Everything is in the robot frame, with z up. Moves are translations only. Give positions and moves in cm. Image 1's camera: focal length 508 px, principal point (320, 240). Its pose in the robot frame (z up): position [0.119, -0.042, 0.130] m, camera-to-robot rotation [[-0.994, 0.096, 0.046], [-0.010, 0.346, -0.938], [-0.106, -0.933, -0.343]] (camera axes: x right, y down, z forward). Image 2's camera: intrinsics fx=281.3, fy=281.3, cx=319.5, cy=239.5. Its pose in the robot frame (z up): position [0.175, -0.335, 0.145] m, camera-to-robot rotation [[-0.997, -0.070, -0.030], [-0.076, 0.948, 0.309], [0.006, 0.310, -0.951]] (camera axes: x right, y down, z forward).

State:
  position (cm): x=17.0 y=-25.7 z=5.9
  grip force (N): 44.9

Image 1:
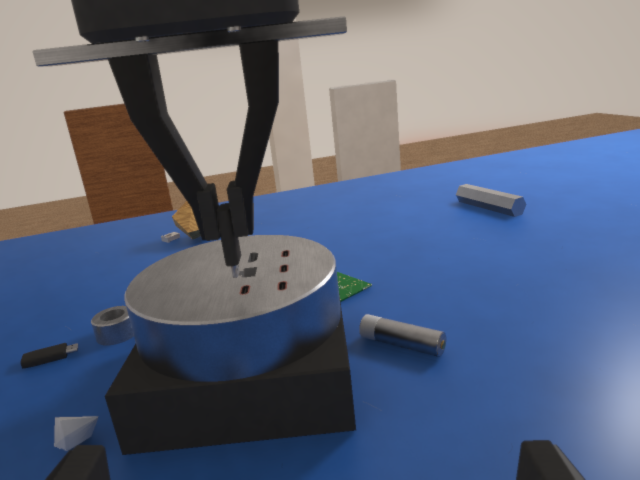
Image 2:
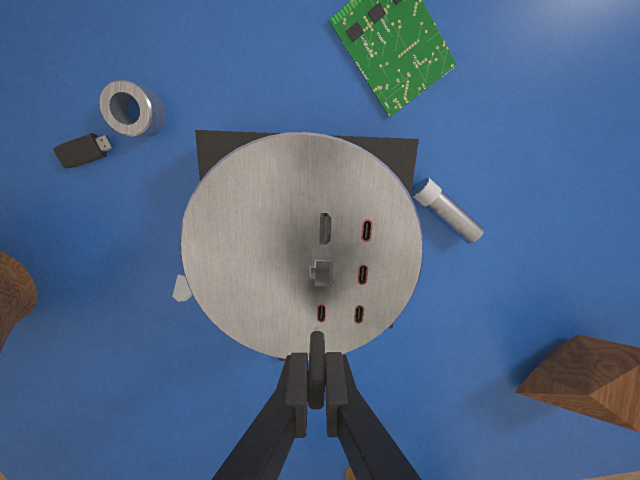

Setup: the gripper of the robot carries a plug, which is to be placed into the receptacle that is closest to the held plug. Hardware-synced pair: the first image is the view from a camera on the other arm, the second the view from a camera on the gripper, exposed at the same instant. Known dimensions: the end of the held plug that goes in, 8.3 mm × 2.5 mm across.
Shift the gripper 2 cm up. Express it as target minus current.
x=0.0 y=0.0 z=2.0
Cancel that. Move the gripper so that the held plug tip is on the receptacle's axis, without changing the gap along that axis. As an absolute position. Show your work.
Now at x=17.0 y=-25.7 z=5.9
Move by x=-0.2 y=-0.4 z=0.0
x: 17.0 - 0.2 = 16.8
y: -25.7 - 0.4 = -26.1
z: 5.9 + 0.0 = 5.9
So: x=16.8 y=-26.1 z=5.9
